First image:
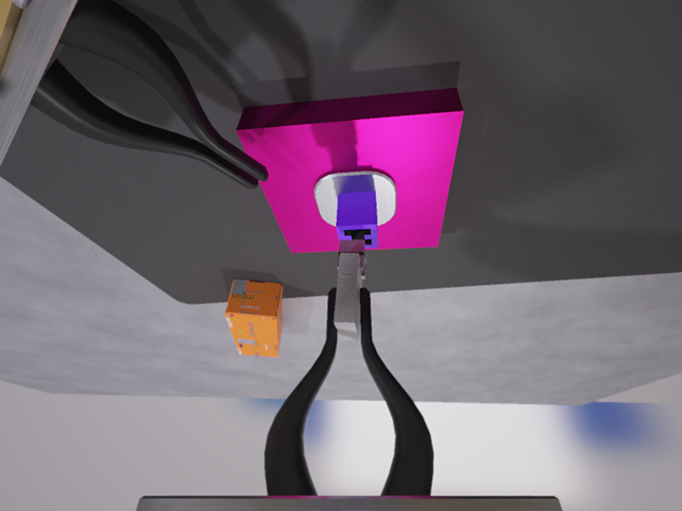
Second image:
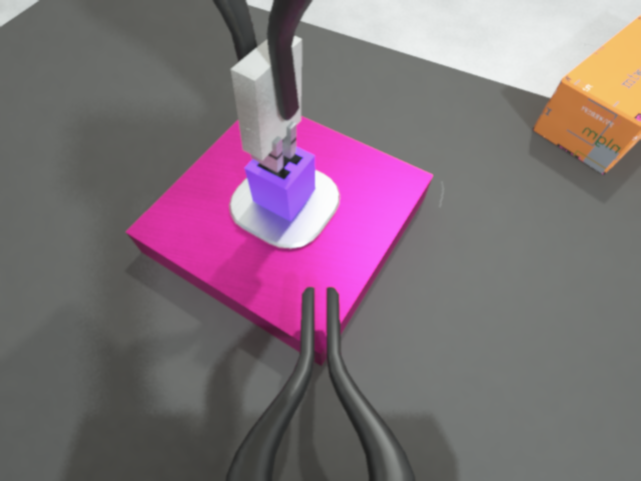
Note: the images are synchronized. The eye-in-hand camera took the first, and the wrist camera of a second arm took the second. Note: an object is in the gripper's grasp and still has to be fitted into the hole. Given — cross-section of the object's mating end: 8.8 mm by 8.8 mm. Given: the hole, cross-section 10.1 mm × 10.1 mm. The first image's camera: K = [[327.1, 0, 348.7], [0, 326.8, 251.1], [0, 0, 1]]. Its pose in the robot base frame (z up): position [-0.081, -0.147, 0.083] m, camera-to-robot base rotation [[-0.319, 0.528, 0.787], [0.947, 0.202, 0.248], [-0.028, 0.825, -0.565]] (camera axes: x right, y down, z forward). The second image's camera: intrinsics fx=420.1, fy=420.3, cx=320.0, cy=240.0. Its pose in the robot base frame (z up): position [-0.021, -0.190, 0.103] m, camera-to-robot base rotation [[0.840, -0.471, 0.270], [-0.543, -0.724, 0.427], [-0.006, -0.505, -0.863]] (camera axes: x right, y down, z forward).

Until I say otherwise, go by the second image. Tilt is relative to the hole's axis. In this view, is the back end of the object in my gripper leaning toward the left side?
No
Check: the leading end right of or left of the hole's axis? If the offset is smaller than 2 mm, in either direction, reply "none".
none
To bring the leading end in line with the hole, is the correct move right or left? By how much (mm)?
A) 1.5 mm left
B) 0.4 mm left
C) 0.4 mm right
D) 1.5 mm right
D
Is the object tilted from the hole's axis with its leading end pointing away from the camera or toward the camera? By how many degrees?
toward, 0.2°
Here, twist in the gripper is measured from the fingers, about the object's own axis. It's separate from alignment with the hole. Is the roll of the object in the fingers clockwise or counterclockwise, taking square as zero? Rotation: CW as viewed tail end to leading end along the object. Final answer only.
counterclockwise
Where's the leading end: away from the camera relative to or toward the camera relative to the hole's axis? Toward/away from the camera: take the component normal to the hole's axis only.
toward
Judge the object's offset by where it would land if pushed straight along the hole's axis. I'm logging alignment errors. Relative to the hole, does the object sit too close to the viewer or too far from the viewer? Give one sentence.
It sits too close to the viewer.
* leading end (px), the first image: [353, 246]
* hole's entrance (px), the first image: [358, 237]
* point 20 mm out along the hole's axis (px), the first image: [357, 283]
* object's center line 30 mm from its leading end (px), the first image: [347, 326]
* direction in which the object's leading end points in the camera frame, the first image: [0.07, -0.85, 0.52]
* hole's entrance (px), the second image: [280, 161]
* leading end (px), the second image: [273, 156]
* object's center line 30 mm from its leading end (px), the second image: [268, 60]
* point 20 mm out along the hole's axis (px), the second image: [273, 109]
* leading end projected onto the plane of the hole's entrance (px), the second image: [276, 171]
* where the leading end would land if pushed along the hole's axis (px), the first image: [353, 231]
